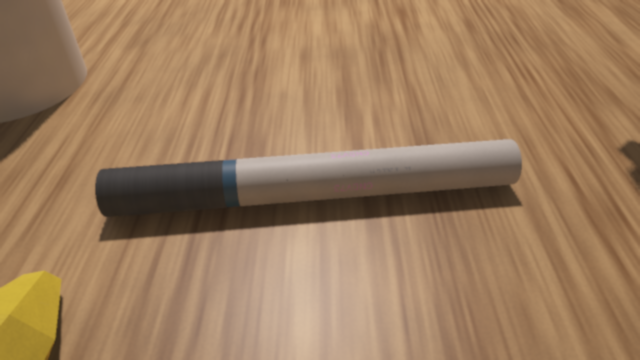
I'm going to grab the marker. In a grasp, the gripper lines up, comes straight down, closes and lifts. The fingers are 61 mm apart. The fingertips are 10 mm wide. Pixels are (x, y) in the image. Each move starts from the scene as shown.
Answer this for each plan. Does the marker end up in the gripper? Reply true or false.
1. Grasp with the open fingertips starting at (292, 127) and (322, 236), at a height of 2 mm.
true
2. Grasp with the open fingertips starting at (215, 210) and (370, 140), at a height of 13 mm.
false
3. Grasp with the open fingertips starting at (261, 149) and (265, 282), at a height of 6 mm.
true
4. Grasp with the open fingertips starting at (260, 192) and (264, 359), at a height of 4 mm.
false
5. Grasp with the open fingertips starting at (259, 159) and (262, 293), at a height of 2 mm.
true
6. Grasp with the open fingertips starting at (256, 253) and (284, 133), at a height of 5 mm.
true
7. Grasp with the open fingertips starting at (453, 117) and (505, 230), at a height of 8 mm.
true
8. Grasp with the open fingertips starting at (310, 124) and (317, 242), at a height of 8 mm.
true
